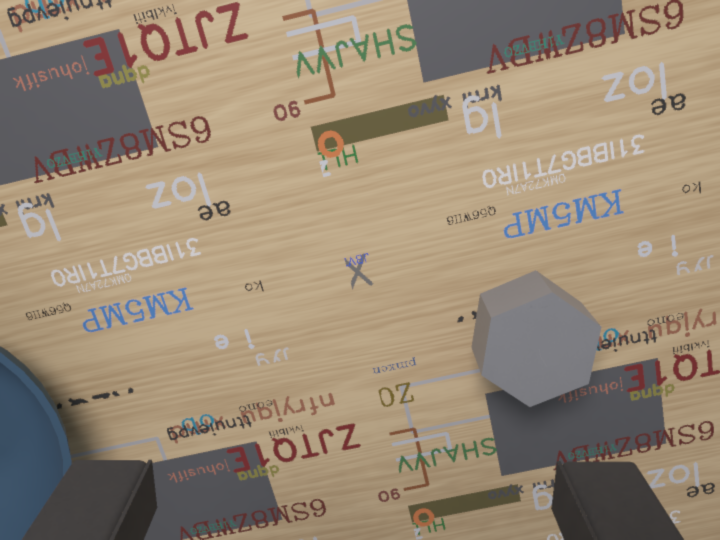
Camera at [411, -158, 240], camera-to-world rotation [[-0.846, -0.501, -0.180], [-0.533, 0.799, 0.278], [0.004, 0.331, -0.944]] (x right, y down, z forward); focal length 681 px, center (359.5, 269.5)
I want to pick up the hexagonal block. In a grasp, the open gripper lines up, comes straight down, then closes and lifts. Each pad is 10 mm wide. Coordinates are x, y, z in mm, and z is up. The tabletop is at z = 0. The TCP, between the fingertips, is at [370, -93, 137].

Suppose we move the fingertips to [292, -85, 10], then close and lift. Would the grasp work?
No.
